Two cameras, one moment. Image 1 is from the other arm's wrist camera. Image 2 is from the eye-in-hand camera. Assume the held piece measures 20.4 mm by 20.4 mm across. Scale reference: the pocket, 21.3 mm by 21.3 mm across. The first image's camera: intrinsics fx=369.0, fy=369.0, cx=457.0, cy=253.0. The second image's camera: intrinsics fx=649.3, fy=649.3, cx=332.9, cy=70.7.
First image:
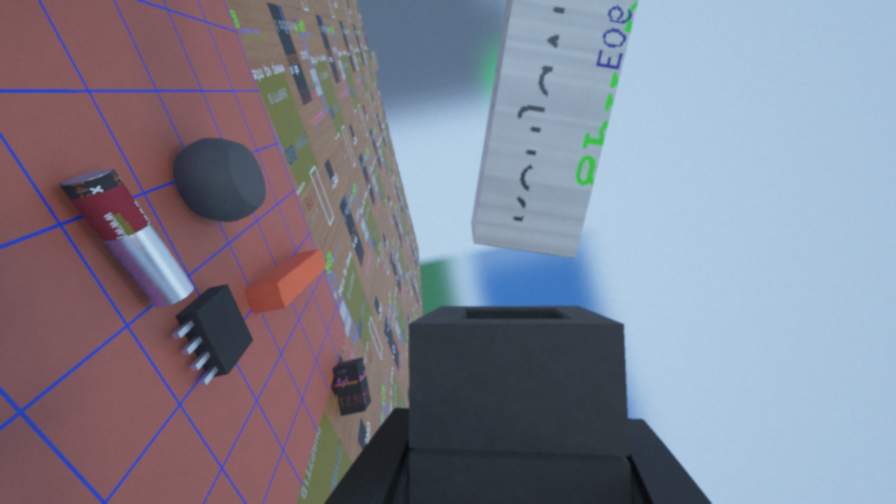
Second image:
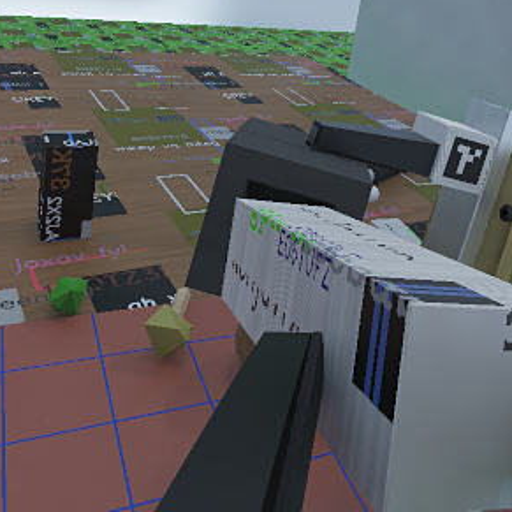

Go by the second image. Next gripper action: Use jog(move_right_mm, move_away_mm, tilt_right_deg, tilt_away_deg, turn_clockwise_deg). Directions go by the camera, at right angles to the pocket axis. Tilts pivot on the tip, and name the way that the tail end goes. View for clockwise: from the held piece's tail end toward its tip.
jog(0.0, 1.9, -18, 11, 7)
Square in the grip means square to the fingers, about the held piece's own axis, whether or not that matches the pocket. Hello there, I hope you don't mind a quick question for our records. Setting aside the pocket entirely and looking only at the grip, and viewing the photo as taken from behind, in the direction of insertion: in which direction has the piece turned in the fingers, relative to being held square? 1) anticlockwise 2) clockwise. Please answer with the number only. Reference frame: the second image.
2
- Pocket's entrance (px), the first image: [509, 312]
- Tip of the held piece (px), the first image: [516, 239]
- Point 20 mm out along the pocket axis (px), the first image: [507, 222]
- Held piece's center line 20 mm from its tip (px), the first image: [535, 147]
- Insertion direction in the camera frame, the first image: [0.01, 1.00, -0.06]
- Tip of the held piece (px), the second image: [275, 250]
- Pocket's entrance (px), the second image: [278, 235]
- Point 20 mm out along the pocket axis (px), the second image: [271, 265]
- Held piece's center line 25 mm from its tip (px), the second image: [313, 279]
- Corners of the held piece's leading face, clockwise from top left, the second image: [235, 197], [325, 207], [312, 301], [220, 296]
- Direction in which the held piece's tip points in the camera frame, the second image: [-0.36, 0.05, 0.93]
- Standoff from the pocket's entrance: 16 mm
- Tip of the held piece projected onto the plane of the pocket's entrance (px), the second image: [280, 228]
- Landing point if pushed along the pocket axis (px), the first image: [518, 312]
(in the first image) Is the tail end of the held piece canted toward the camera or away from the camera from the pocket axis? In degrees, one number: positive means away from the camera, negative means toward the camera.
-18
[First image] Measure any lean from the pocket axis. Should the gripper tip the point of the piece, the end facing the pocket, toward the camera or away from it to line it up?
Toward the camera
